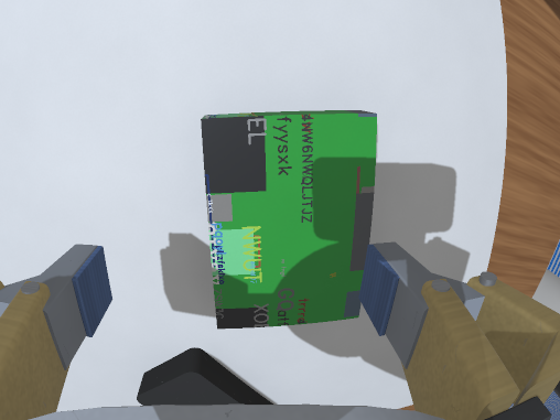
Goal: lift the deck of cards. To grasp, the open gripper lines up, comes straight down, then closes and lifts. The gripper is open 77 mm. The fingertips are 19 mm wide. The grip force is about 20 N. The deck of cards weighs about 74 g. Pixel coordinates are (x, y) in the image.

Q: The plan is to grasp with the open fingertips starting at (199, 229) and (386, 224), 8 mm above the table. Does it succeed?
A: Yes
